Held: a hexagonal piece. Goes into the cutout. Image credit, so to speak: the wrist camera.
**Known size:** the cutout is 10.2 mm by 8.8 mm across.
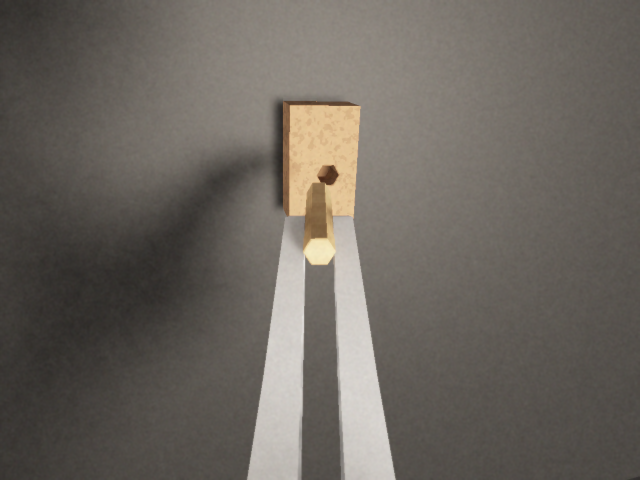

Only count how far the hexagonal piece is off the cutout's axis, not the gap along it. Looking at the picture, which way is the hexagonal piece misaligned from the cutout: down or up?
Up
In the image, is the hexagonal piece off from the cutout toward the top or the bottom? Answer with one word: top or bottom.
top
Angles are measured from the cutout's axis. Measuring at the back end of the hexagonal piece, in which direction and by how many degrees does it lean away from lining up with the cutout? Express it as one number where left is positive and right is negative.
+12°
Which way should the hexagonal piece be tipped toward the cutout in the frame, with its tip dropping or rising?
dropping
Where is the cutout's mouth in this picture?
(328, 175)
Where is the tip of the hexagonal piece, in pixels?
(318, 192)
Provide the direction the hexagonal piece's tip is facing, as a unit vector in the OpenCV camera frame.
[-0.01, -0.42, 0.91]
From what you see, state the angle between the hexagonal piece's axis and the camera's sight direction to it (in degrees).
19
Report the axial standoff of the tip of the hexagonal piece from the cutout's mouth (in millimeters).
34.5
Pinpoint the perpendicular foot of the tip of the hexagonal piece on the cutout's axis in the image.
(350, 198)
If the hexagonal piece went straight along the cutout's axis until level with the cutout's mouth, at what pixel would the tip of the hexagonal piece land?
(301, 169)
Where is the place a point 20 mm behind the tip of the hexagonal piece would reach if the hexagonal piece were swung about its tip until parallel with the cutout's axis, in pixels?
(332, 209)
